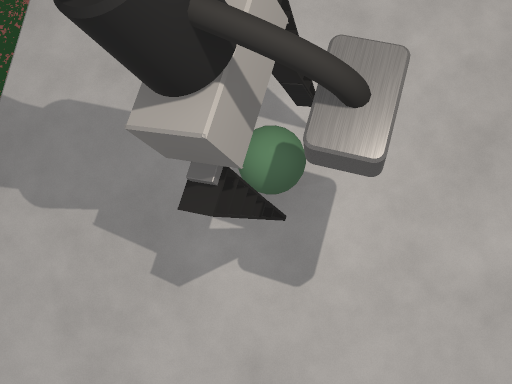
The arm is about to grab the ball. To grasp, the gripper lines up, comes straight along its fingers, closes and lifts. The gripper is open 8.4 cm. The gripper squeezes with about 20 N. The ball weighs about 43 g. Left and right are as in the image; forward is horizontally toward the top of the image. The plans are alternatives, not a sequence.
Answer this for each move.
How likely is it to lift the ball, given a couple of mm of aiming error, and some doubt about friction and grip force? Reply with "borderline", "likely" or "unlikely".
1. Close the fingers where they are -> borderline
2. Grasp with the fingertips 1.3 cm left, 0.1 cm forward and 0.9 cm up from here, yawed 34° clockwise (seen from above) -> unlikely
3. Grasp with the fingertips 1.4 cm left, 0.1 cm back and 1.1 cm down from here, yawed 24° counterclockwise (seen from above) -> likely
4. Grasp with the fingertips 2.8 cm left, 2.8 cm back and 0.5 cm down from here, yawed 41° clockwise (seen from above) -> unlikely
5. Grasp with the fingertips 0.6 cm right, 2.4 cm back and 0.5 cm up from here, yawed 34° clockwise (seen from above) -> unlikely
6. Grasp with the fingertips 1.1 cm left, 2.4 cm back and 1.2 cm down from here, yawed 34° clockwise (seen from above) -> unlikely
